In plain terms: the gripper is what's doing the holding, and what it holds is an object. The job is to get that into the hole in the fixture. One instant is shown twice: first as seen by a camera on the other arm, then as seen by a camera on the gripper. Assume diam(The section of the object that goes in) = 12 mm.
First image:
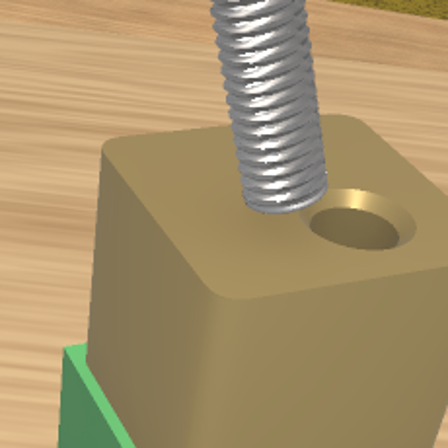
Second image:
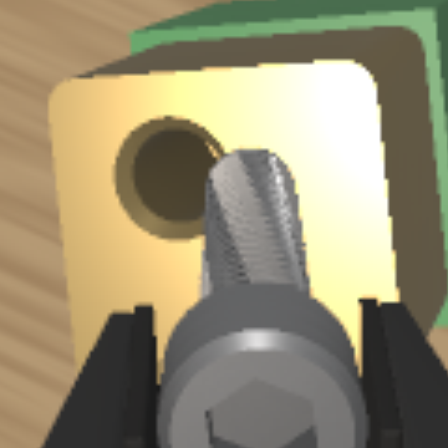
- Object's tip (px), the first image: (286, 193)
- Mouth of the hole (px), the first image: (357, 218)
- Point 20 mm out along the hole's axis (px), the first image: (390, 84)
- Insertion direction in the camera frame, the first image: [-0.09, 0.73, 0.67]
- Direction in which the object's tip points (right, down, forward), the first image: [0.22, 0.74, 0.63]
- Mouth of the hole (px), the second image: (172, 178)
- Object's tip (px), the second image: (250, 188)
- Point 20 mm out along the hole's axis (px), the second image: (120, 213)
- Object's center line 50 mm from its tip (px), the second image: (259, 369)
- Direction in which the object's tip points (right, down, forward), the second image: [0.03, -0.19, 0.98]
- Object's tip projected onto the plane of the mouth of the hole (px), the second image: (261, 180)
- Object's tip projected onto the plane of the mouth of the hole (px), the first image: (279, 226)

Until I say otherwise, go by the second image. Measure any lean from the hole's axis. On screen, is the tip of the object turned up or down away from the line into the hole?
up

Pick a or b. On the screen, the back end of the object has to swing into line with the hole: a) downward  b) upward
b

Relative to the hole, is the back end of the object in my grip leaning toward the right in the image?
Yes
